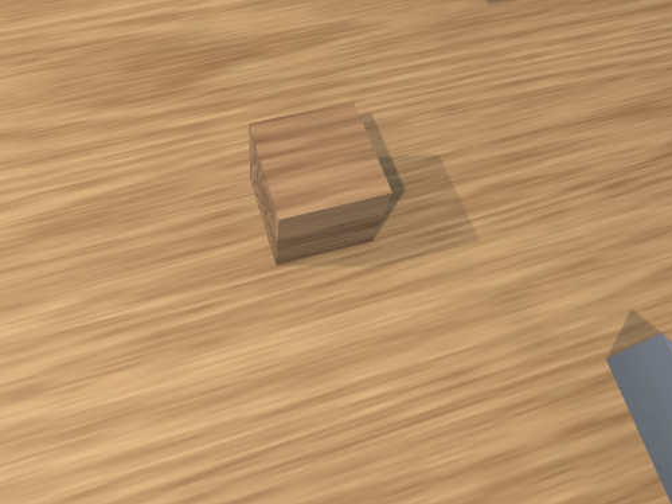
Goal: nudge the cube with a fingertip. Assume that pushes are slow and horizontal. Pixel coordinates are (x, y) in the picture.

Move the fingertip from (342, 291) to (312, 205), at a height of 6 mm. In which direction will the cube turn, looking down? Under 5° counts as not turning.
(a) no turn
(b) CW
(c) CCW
a
